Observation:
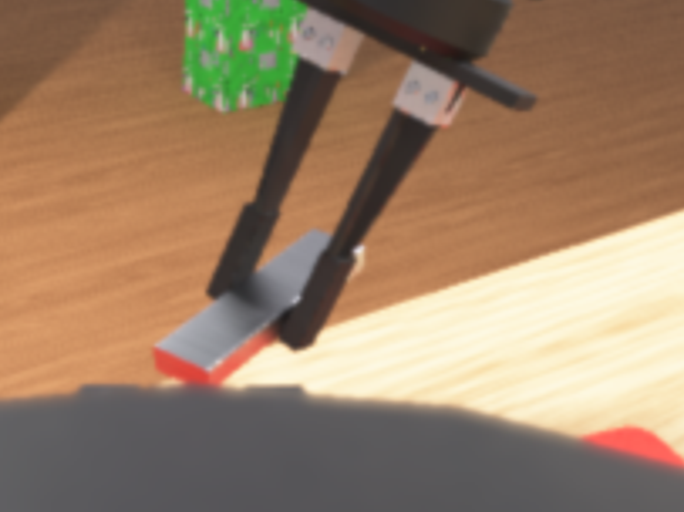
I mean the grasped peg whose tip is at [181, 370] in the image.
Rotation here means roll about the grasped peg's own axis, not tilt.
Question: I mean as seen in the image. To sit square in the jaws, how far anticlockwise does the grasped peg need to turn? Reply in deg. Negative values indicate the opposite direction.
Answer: -13
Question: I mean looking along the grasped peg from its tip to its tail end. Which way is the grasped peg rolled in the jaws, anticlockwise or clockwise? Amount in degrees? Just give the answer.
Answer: anticlockwise, 13 deg
